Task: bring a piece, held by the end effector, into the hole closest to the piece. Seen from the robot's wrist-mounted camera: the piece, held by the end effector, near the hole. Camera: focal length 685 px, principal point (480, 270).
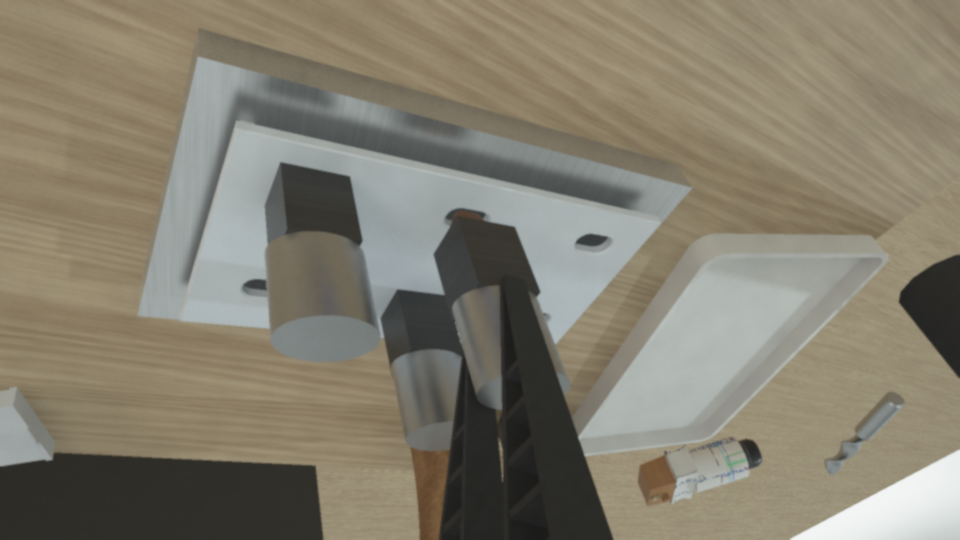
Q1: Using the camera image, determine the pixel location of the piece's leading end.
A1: (466, 217)
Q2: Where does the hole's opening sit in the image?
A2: (467, 220)
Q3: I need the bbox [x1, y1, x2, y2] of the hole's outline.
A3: [445, 209, 489, 231]
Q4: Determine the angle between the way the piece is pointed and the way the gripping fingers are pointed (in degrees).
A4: 14 deg
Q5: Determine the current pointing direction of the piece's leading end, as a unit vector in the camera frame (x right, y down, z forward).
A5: [-0.25, -0.75, 0.62]
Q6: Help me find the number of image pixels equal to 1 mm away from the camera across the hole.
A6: 2.5
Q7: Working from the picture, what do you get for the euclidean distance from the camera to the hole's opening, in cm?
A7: 19.0 cm
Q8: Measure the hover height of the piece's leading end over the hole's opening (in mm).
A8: 5.2 mm
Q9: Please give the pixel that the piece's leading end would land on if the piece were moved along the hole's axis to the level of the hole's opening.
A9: (461, 203)
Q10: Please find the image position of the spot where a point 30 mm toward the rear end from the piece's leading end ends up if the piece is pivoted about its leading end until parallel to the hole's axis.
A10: (496, 305)
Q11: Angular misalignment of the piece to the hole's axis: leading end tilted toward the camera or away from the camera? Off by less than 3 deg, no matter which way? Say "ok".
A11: ok
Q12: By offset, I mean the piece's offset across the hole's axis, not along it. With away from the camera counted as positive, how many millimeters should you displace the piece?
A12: 7.1 mm
